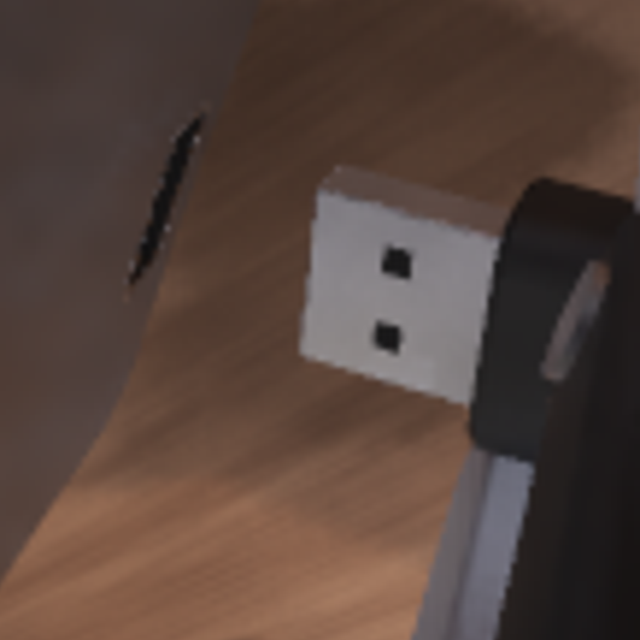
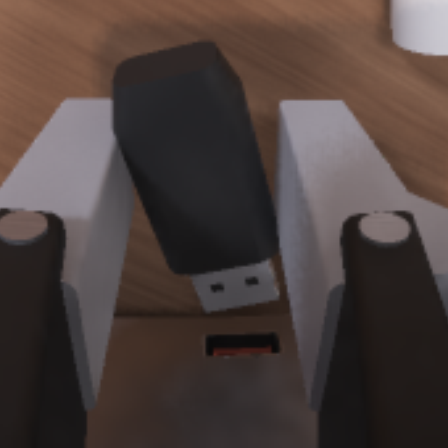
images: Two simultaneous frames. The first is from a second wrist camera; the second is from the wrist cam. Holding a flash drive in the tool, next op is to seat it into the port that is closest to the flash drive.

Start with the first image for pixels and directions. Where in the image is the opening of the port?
(164, 200)
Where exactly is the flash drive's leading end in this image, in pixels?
(319, 260)
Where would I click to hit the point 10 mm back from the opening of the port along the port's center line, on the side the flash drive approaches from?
(305, 272)
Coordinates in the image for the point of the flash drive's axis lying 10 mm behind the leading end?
(468, 303)
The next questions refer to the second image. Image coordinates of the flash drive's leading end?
(241, 296)
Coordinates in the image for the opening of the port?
(242, 344)
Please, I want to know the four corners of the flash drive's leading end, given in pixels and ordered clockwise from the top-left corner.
(204, 293), (277, 279), (280, 299), (205, 313)
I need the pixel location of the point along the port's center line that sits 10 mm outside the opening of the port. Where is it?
(245, 303)
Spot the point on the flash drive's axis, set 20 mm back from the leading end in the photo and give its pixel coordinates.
(211, 207)
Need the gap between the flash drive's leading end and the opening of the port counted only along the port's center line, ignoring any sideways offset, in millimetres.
10
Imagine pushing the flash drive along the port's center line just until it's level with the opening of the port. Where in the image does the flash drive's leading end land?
(239, 339)
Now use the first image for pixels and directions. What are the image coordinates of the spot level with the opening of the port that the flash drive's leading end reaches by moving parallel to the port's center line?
(174, 186)
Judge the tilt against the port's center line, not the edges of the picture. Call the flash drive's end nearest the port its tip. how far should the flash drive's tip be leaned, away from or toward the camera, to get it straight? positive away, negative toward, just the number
-13°
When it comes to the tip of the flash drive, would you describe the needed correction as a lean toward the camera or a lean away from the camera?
Toward
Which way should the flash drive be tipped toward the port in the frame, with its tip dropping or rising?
rising
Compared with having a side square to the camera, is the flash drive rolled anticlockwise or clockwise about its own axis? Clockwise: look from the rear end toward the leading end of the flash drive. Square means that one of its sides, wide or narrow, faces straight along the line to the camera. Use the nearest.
Anticlockwise
